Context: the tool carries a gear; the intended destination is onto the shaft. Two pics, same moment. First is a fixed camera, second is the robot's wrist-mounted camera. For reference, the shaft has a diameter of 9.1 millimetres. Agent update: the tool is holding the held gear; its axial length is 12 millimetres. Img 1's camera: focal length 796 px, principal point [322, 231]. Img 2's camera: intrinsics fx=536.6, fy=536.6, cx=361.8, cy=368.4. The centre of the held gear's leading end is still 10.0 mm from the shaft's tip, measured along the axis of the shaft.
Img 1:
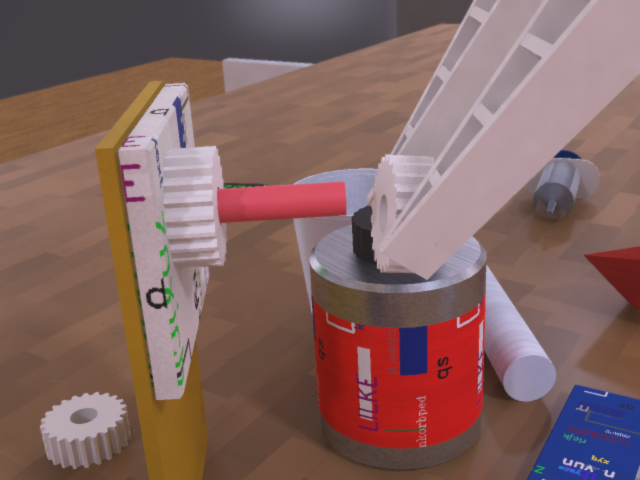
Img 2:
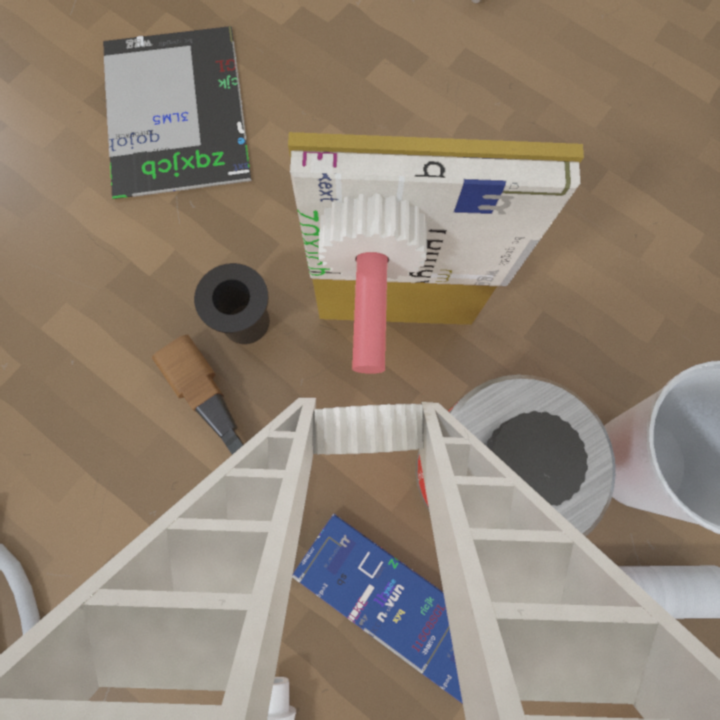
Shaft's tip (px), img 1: [345, 198]
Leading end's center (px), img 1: [383, 213]
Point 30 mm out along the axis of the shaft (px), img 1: [457, 191]
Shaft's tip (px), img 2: [368, 369]
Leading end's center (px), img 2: [367, 407]
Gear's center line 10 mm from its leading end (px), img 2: [368, 443]
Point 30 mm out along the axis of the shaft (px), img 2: [365, 478]
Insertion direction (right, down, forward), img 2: [0.03, -0.97, 0.24]
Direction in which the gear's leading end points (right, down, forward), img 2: [-0.05, -0.99, 0.11]
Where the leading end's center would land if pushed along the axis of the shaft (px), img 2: [368, 373]
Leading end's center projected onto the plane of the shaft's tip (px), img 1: [346, 216]
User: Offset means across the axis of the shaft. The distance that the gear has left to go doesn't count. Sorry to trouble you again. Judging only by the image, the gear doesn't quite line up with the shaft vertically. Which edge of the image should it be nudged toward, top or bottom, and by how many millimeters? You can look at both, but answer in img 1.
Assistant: Top, 5 mm
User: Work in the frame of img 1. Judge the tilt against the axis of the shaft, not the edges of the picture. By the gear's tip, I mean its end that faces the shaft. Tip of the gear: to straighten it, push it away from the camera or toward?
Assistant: Away
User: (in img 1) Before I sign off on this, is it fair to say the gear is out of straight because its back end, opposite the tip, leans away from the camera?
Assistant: Yes
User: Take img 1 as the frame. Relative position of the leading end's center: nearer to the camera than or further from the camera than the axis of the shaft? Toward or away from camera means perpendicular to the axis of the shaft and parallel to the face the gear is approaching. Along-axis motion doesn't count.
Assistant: Further
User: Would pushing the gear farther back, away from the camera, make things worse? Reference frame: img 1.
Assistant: Yes
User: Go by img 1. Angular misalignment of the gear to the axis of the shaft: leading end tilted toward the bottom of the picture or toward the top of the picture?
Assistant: Up
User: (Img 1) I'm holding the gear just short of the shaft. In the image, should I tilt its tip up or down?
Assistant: Down
